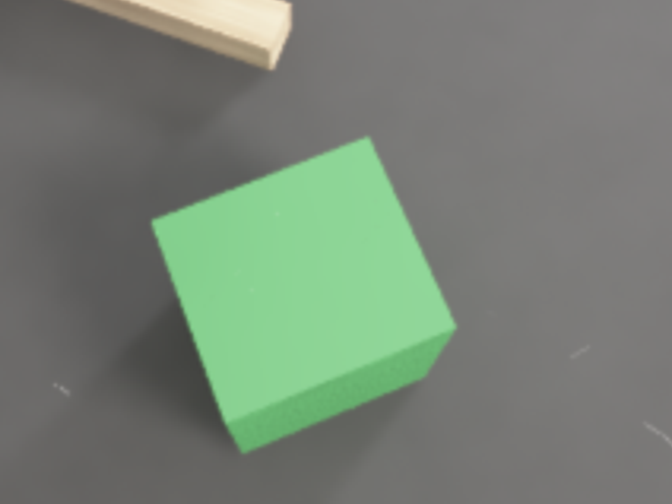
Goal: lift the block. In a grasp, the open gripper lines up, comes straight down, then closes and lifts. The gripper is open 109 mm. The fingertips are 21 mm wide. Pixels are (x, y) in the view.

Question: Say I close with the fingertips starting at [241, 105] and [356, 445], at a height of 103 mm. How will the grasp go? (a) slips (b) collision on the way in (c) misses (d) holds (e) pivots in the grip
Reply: c
